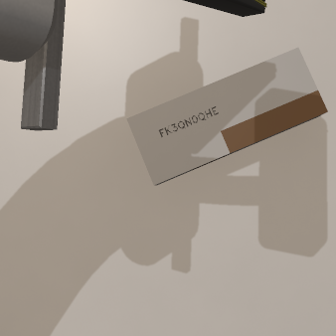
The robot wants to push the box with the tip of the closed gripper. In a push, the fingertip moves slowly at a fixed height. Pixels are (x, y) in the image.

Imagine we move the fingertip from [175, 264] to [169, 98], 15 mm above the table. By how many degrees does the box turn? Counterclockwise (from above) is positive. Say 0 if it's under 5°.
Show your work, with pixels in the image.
In the image, it goes mostly up.
The center of mass is at [225, 118].
The push's line passes left of the center of mass.
Pushing up, left of the center of mass, turns it clockwise.
Answer: -39
